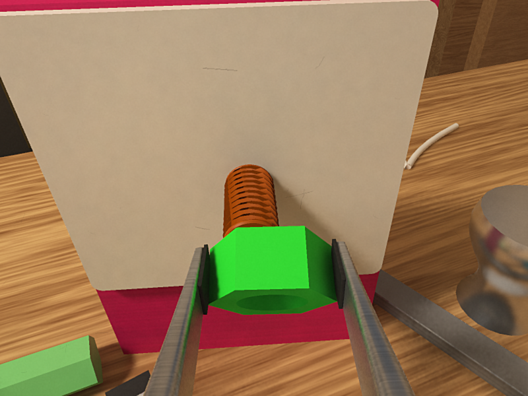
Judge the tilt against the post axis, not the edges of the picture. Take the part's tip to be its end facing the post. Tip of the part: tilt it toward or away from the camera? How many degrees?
Away, 26°
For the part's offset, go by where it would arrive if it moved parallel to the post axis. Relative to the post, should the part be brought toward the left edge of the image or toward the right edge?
It should be brought toward the left edge.
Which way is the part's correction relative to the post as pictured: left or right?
Left
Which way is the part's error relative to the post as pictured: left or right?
Right
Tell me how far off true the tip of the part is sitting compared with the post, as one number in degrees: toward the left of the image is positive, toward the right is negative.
-3°
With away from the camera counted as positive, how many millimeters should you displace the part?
7.5 mm
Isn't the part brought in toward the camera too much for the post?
Yes
